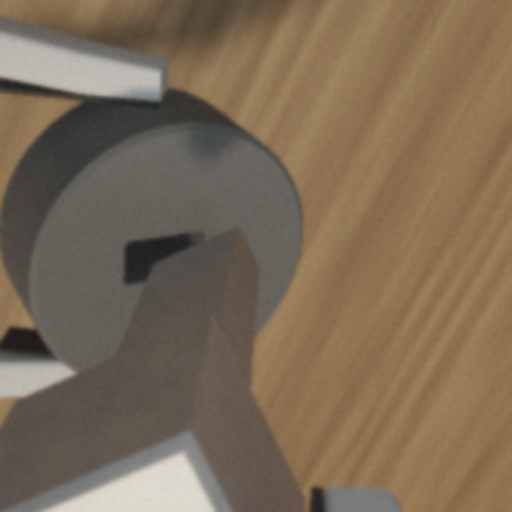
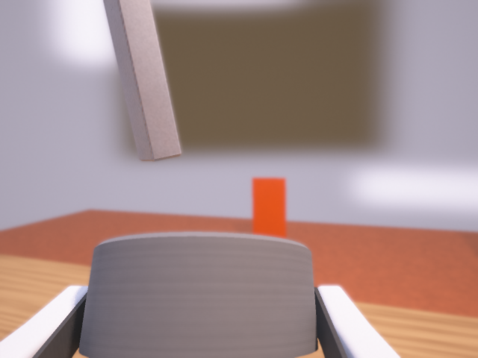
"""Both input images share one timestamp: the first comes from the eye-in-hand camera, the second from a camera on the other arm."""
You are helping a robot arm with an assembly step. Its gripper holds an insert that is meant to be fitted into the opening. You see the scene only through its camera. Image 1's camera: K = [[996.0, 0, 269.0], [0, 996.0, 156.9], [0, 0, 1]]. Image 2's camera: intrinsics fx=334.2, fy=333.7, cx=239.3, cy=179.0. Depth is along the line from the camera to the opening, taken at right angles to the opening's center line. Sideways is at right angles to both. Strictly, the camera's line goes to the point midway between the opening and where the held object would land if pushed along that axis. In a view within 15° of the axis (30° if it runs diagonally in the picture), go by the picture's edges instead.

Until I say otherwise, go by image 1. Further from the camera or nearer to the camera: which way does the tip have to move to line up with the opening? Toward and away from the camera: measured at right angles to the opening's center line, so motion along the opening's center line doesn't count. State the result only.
further
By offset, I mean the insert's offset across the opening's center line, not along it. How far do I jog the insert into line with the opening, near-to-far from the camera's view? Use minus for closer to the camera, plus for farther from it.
+11.7 mm
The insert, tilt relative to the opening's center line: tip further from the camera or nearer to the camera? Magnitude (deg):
27° further
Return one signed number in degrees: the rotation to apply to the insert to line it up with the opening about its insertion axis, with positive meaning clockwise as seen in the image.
27
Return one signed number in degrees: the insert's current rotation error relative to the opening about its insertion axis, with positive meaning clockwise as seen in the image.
-27
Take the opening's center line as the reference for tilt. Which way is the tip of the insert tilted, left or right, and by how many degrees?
Right, 16 degrees
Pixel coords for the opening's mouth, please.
(166, 257)
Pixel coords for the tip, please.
(206, 265)
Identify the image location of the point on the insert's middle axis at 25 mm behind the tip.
(193, 319)
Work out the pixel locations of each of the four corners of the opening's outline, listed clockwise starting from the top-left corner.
(125, 243), (207, 230), (204, 271), (124, 285)
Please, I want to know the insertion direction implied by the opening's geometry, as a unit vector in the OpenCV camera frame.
[-0.47, -0.36, 0.81]
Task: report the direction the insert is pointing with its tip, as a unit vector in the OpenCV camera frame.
[0.01, -0.20, 0.98]
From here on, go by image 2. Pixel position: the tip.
(159, 159)
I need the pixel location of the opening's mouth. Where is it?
(198, 249)
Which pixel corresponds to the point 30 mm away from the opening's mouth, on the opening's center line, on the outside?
(202, 150)
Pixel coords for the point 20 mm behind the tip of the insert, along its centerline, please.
(144, 88)
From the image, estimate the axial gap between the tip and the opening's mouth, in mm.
25.4
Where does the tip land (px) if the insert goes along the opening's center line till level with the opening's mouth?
(151, 247)
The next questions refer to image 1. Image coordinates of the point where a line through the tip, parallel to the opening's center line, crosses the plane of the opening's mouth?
(149, 204)
